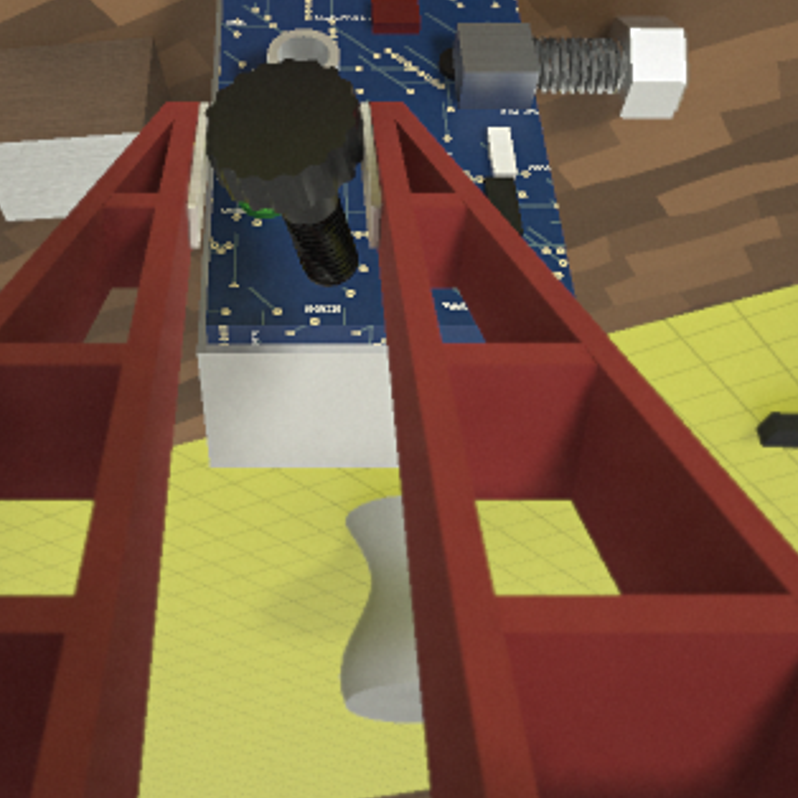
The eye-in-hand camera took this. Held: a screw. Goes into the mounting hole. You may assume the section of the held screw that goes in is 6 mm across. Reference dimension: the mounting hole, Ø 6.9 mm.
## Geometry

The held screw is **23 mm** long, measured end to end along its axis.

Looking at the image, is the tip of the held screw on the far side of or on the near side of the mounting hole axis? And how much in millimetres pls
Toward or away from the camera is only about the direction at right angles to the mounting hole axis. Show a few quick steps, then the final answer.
Leading end at (331, 264), mounting hole at (303, 54)
Gap along the axis ≈ 9.6 mm
Pushed straight in, it lands at (328, 313)
Its miss has a component of 256.4 px to the near side
Scale that way ≈ 6.37 px/mm
Offset = 256.4 / 6.37 = 40.3 mm
So: near side, 40.3 mm
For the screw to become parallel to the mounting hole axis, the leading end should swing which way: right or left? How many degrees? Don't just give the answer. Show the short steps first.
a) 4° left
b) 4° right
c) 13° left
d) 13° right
Leading end at (331, 264)
20 mm back along its center line: (287, 140)
If it were straight, that would be at (338, 138)
The difference has a component of 51.0 px left
At about 11.04 px/mm, that's 51.0 / 11.04 = 4.6 mm
Its rear end leans asin(4.6 / 20) = 13° that way, so its leading end points right
So: c
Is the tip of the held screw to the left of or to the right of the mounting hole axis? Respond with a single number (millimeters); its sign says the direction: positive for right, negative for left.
4.1
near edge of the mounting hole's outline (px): (302, 72)
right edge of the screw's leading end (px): (359, 261)
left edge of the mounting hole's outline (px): (277, 53)
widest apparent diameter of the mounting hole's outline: 51 px
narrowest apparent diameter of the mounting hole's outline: 36 px
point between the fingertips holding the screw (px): (284, 121)
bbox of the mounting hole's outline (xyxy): [278, 36, 329, 72]
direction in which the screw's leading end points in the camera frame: [0.23, 0.64, 0.73]
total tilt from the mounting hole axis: 13°
